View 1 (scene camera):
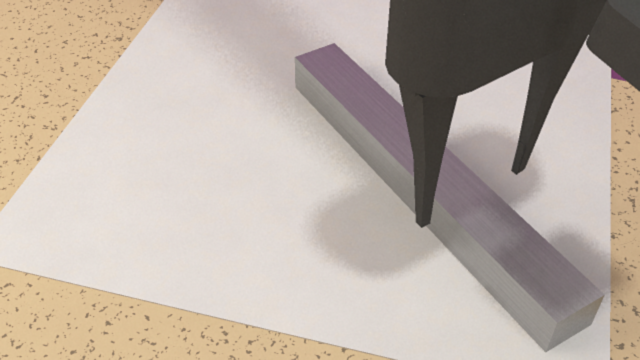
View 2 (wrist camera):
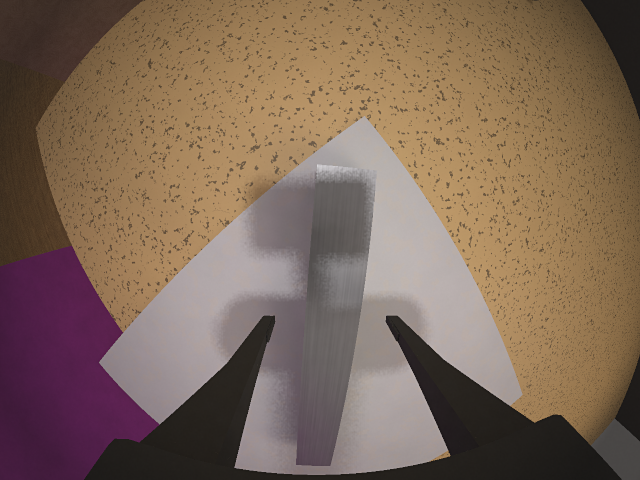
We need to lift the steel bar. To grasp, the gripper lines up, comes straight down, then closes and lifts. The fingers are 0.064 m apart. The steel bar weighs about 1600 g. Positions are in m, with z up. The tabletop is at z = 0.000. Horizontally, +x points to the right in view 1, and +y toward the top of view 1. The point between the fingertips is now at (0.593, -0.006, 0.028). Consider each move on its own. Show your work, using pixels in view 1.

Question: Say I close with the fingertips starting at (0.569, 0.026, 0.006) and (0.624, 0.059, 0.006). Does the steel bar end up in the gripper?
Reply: Open fingertips: (418, 184) and (500, 146)
Their height above the table: 0.006 m
Way in: a finger hits the steel bar at (422, 163).
Answer: No

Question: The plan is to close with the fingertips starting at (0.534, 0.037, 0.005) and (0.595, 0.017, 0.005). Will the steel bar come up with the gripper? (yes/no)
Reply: Open fingertips: (359, 172) and (463, 195)
Their height above the table: 0.005 m
Way in: a finger hits the steel bar at (469, 168).
Answer: no

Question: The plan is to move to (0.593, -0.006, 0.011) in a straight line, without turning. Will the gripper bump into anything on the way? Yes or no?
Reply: Path of the gripper's tip: (471, 196) to (467, 217)
Height above the table: 0.028 m to 0.011 m
Nothing is in the way.
Answer: No

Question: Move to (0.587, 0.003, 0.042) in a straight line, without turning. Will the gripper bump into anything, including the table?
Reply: Path of the gripper's tip: (471, 196) to (461, 167)
Height above the table: 0.028 m to 0.042 m
Nothing is in the way.
Answer: No.
